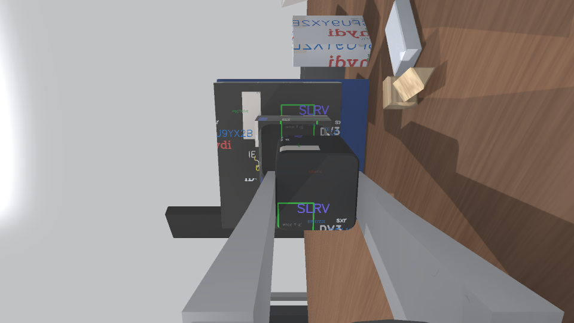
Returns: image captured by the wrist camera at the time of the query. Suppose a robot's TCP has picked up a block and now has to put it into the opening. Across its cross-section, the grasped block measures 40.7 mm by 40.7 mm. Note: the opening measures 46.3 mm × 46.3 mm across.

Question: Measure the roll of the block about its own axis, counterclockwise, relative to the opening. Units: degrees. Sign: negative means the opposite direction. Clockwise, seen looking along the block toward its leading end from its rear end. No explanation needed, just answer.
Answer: 0.0

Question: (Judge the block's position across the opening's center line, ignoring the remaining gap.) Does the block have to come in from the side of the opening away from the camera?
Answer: Yes

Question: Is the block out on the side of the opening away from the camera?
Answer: Yes
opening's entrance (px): (292, 157)
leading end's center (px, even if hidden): (310, 167)
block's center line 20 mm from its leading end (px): (312, 177)
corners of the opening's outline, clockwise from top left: (258, 124), (327, 124), (325, 189), (259, 189)
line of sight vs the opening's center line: 15.1°
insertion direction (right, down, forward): [0.00, -0.27, 0.96]
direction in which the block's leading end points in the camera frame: [0.00, -0.27, 0.96]
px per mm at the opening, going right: 1.5
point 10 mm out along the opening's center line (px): (293, 161)
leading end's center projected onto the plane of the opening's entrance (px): (308, 158)
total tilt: 0.0°
